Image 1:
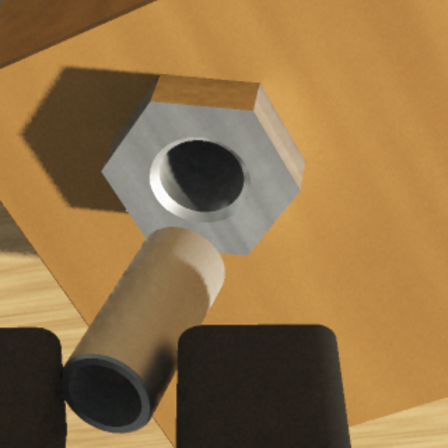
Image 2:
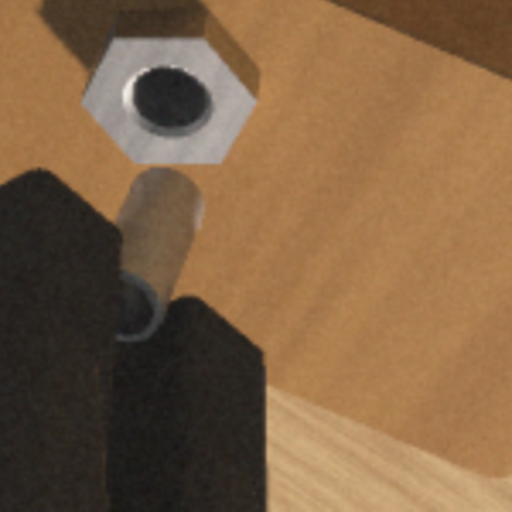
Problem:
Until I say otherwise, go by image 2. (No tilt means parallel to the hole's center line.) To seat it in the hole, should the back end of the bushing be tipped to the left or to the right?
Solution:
right
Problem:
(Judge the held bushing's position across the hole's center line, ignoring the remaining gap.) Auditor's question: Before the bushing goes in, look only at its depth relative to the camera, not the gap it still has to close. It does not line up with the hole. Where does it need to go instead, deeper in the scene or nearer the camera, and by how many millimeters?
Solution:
Deeper in the scene, 0.7 mm
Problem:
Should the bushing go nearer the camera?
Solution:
No
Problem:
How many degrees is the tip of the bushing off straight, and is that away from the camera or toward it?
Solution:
7.4°, away from the camera
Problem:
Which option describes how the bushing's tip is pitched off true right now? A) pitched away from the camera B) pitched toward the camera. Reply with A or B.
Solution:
A
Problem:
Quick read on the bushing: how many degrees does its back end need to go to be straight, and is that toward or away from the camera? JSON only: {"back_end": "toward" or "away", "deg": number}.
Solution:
{"back_end": "away", "deg": 7.4}
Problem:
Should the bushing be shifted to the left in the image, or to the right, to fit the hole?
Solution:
It should be shifted to the left.
